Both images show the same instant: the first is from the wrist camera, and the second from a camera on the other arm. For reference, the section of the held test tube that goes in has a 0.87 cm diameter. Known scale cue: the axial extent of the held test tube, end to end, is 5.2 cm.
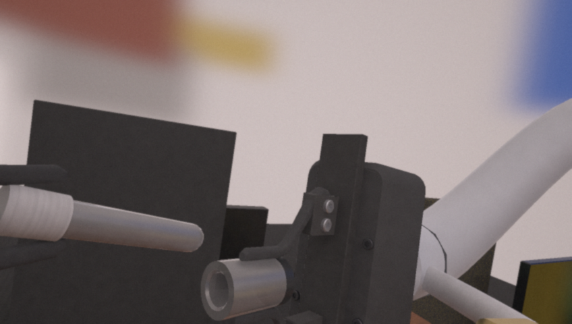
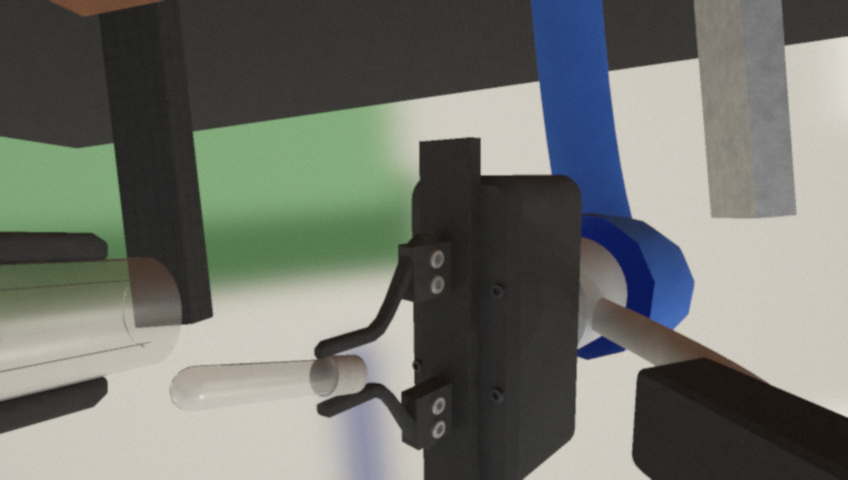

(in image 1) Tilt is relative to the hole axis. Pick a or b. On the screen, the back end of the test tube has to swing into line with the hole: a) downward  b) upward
a

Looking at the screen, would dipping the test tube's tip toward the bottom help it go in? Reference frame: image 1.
No

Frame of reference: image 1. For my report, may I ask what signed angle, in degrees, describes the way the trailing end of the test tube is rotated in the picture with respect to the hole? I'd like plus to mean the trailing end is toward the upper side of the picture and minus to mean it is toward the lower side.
+8°

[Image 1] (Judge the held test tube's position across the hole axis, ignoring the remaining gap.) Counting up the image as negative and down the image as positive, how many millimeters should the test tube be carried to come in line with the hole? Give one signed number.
+16 mm

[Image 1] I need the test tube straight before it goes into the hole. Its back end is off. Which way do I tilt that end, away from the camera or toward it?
Away from the camera.
